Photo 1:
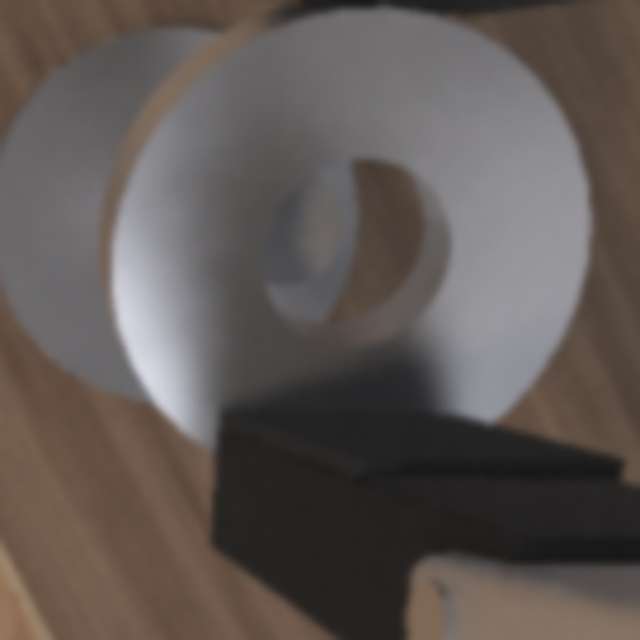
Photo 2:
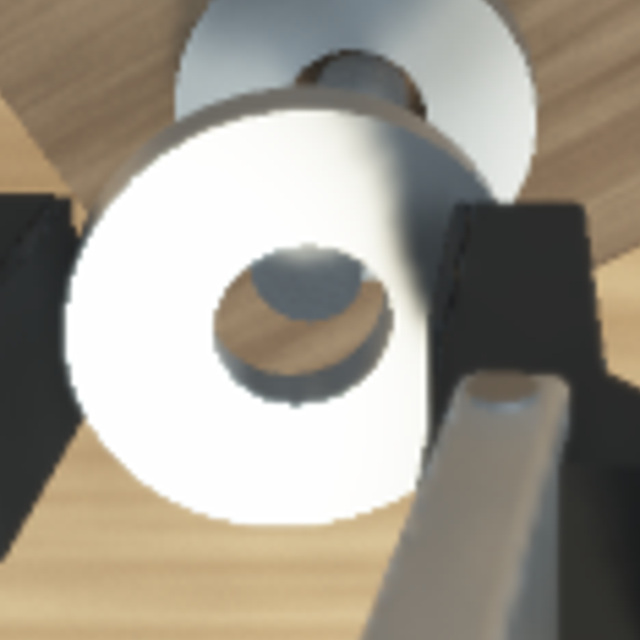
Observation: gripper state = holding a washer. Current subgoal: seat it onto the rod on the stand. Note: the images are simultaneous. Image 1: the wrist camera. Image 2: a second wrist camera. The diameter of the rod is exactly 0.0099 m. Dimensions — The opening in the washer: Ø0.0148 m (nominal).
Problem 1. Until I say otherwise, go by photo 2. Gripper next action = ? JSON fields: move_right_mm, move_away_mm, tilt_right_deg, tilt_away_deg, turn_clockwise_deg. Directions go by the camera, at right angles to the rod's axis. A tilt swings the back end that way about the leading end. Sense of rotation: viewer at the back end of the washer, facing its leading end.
{"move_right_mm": 0.2, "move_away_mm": 1.6, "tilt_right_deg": -14, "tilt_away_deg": 5, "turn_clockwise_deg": 0}
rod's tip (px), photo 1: (285, 225)
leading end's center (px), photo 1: (334, 233)
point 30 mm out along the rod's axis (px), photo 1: (422, 237)
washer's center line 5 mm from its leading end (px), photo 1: (355, 251)
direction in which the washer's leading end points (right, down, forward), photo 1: [-0.24, -0.27, 0.93]
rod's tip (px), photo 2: (306, 270)
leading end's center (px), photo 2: (296, 295)
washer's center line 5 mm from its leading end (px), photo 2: (302, 323)
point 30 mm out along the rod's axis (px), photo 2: (247, 454)
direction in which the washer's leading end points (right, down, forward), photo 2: [-0.22, -0.39, 0.89]
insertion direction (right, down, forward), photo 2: [0.03, -0.40, 0.91]
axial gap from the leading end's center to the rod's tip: 8 mm
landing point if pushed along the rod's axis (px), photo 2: (309, 254)
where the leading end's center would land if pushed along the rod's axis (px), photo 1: (303, 230)
